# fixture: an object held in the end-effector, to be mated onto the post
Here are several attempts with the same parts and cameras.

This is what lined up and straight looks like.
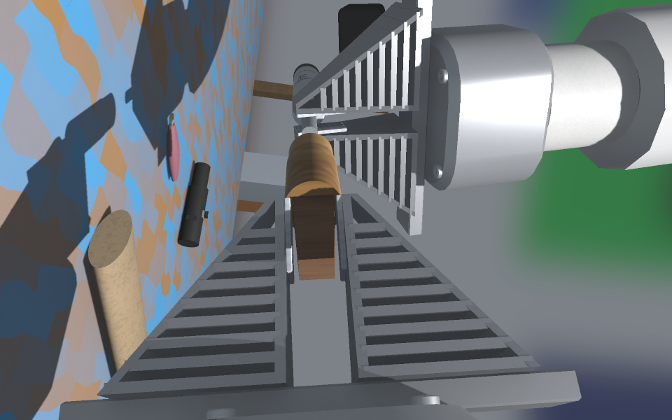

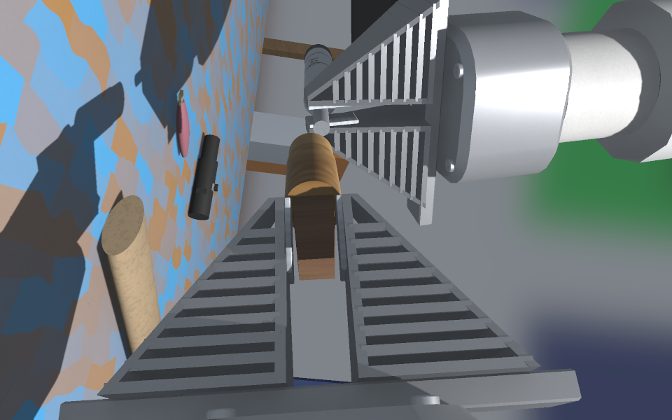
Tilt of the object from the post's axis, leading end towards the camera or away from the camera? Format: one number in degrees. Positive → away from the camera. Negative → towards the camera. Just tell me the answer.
4

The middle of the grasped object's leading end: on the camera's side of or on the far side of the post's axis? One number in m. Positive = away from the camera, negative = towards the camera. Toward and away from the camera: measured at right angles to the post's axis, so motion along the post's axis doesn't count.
0.0009
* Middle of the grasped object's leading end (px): (310, 153)
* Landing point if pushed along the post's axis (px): (310, 131)
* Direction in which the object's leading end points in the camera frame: [-0.06, -0.44, 0.90]

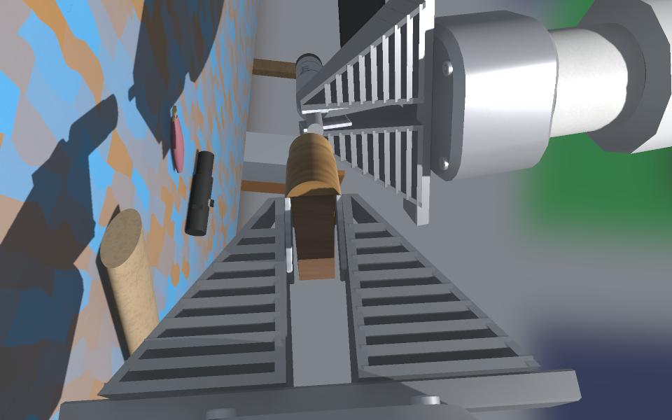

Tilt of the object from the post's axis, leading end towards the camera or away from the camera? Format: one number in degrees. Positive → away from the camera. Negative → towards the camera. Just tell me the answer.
2
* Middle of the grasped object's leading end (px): (310, 153)
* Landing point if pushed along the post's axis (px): (309, 131)
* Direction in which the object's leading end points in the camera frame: [-0.06, -0.44, 0.90]

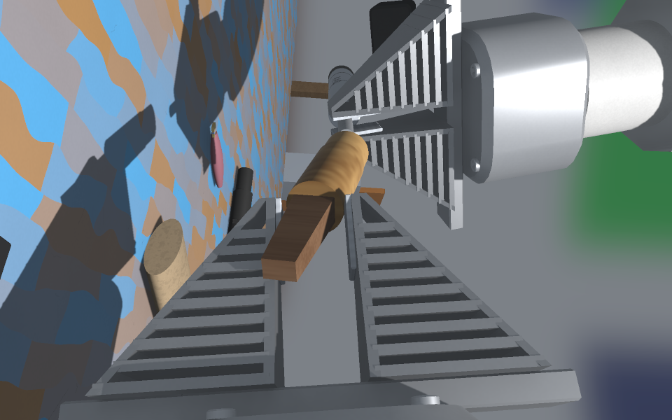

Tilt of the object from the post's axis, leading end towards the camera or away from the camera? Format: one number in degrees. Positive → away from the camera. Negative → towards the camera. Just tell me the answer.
0

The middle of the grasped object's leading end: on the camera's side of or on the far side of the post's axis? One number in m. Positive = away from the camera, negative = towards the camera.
-0.0033
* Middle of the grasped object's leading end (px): (346, 151)
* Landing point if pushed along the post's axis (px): (344, 127)
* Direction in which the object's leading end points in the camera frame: [0.22, -0.45, 0.87]

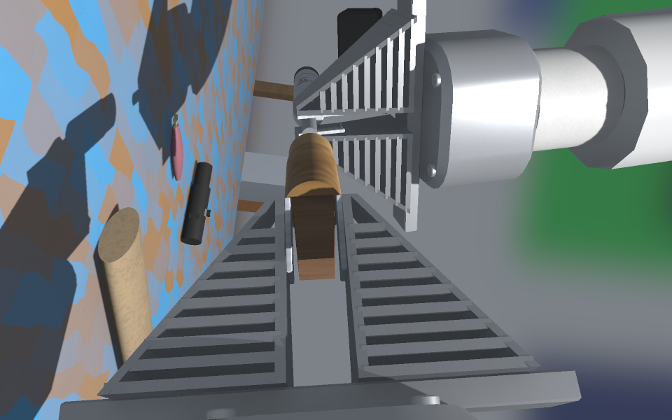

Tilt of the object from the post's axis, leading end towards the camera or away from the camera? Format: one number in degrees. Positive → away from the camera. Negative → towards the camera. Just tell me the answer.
0

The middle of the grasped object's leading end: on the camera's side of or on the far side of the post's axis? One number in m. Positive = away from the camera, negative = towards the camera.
-0.0032
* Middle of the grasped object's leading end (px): (310, 153)
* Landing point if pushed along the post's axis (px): (309, 126)
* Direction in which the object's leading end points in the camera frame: [-0.06, -0.44, 0.90]

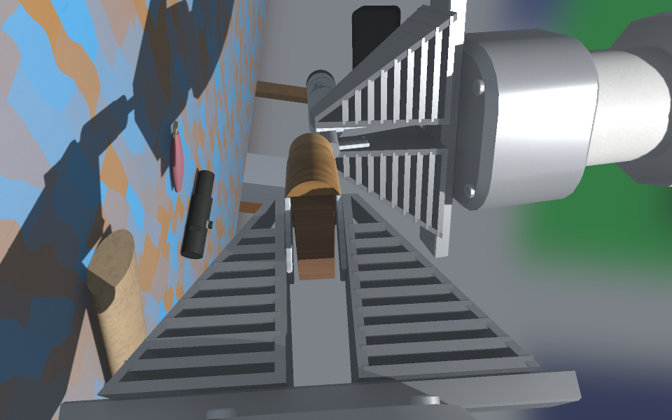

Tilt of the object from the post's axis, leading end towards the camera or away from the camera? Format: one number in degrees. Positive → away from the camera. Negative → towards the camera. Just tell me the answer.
0

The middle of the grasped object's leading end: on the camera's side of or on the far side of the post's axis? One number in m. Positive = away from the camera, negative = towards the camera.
0.0001
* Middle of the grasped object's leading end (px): (310, 153)
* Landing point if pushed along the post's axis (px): (310, 153)
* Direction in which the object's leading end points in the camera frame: [-0.06, -0.44, 0.90]

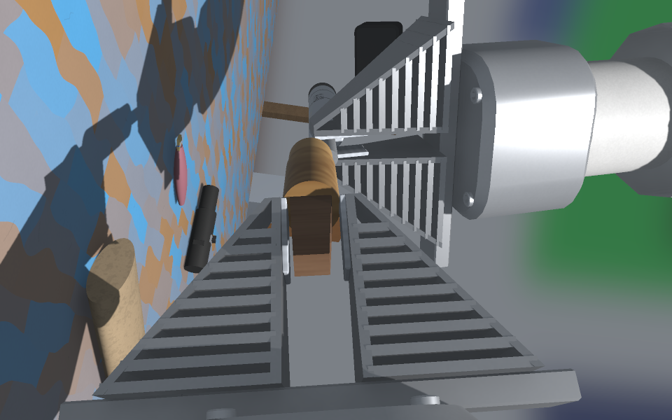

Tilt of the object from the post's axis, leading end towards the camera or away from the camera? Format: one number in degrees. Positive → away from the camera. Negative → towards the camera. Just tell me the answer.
0

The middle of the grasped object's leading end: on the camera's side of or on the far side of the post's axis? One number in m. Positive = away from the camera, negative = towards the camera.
-0.0004
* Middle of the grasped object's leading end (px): (310, 158)
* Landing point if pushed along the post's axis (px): (310, 158)
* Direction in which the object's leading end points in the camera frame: [-0.05, -0.40, 0.91]

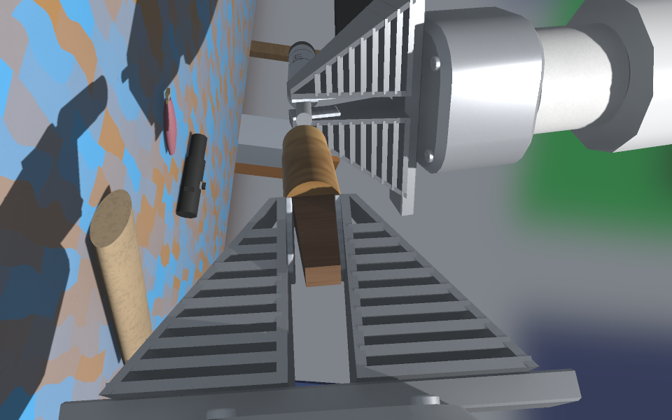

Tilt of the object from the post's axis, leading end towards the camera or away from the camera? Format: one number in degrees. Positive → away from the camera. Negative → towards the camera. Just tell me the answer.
0

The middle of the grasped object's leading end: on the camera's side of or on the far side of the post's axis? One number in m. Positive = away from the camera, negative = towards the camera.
-0.0014
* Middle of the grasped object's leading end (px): (304, 145)
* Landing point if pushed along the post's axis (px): (303, 116)
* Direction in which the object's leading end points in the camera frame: [-0.11, -0.49, 0.86]
